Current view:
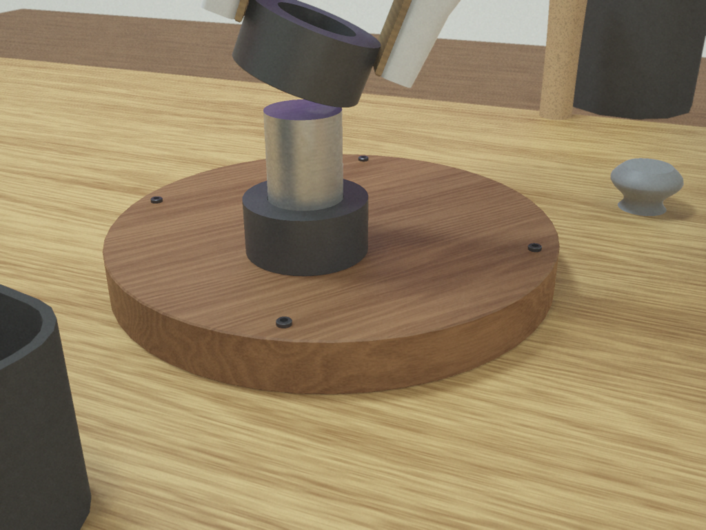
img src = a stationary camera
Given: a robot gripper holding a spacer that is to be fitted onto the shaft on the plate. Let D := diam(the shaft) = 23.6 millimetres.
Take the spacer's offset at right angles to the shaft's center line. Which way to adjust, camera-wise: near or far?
Near.

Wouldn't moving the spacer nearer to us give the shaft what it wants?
Yes

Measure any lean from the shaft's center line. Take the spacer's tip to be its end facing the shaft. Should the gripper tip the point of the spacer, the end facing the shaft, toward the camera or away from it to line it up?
Toward the camera

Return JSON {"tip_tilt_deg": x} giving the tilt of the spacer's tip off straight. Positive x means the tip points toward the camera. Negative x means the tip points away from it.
{"tip_tilt_deg": -2}

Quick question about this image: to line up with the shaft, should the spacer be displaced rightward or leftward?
It should be displaced rightward.

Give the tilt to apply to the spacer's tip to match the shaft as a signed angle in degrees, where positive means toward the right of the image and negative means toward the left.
+21°

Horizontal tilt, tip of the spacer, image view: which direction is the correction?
Right
